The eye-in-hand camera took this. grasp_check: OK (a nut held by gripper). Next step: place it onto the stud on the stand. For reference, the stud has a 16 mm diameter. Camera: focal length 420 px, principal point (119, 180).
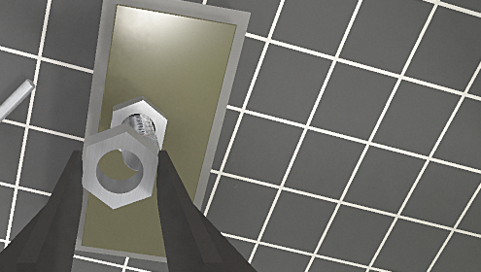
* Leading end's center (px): (119, 159)
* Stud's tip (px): (141, 153)
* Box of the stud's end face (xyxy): [122, 135, 159, 170]
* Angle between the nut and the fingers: 0°
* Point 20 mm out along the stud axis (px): (143, 170)
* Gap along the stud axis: 5.2 mm
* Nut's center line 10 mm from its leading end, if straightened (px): (119, 168)
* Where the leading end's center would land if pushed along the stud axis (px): (119, 155)
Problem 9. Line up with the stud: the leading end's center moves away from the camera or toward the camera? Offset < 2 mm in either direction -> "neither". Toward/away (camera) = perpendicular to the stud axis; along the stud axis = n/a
neither
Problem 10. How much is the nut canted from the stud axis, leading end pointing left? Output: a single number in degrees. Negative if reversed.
0
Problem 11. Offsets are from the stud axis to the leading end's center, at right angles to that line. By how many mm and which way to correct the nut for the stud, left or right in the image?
8.5 mm right
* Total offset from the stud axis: 8.5 mm
